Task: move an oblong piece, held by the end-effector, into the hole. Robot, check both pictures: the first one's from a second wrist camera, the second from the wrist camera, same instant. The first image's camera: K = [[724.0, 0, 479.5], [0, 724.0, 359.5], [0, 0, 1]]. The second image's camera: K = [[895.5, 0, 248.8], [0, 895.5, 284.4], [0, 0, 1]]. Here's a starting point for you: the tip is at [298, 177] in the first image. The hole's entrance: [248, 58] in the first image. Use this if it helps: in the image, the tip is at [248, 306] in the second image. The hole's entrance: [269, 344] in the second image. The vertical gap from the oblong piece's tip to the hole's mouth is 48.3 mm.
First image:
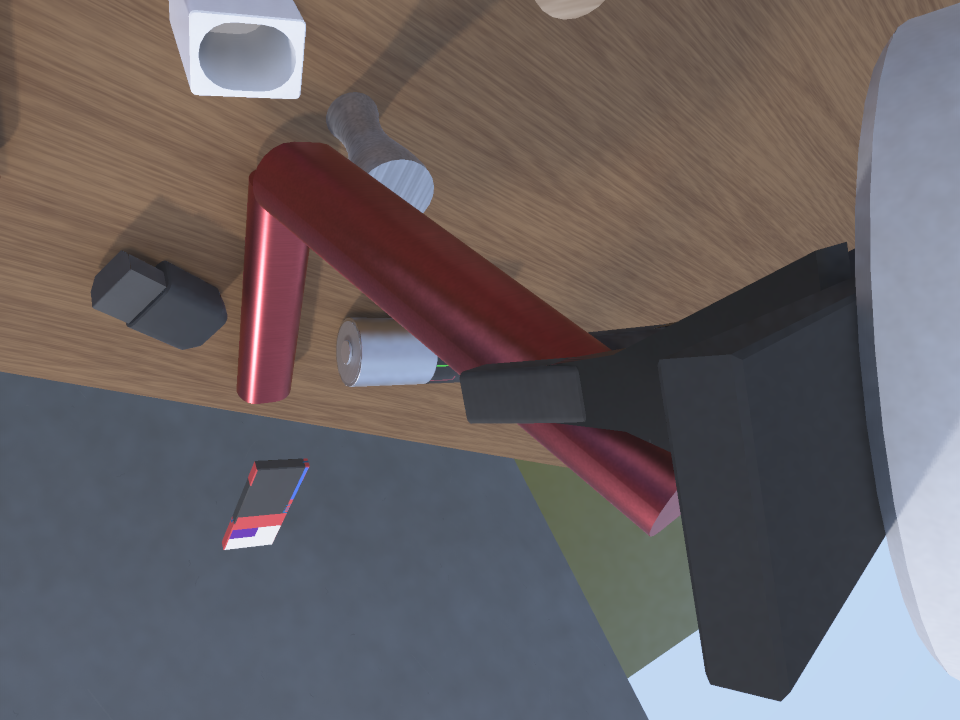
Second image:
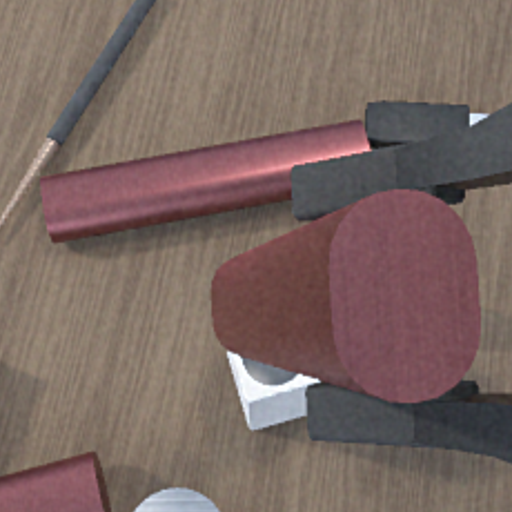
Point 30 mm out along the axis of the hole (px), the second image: [269, 312]
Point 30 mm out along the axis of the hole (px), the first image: [272, 114]
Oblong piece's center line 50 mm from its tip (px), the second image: [289, 303]
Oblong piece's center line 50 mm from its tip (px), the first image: [434, 283]
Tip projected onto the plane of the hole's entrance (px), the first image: [258, 80]
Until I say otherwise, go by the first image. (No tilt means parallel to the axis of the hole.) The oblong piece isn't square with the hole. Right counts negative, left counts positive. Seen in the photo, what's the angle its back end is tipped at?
-21°
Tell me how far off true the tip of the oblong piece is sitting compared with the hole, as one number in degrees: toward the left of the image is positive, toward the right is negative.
21°
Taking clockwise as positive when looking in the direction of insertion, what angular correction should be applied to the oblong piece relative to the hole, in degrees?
-11°
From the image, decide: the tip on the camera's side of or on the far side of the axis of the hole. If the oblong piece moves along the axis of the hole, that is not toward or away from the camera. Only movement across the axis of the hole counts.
Far side
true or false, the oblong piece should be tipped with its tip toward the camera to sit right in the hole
false
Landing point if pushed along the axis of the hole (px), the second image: [252, 358]
